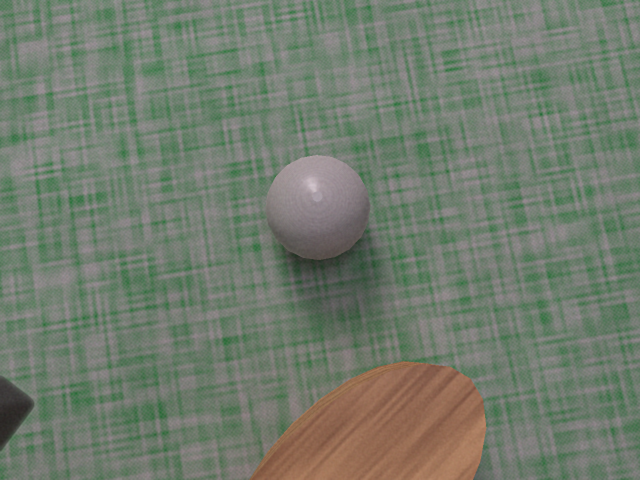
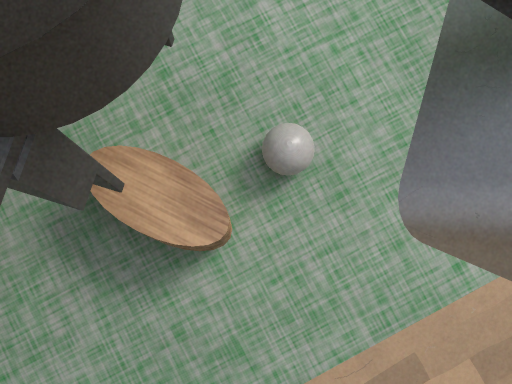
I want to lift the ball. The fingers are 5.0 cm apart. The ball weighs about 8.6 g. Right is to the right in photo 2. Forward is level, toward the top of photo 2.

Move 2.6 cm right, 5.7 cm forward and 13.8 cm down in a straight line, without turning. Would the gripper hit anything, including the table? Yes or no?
No
